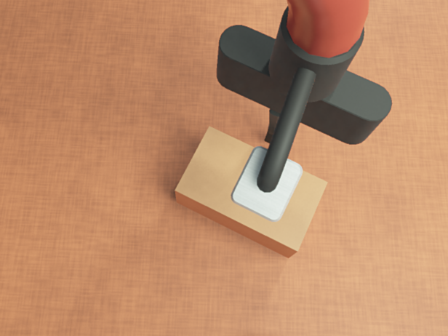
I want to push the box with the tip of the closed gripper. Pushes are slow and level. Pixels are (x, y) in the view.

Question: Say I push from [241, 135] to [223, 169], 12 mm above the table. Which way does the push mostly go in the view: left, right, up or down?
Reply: down

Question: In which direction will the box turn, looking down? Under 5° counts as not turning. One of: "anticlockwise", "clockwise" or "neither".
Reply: anticlockwise
